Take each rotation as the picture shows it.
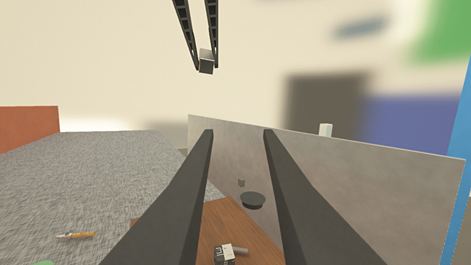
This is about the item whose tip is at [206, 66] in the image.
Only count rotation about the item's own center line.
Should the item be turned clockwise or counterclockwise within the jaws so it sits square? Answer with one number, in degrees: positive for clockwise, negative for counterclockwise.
-17
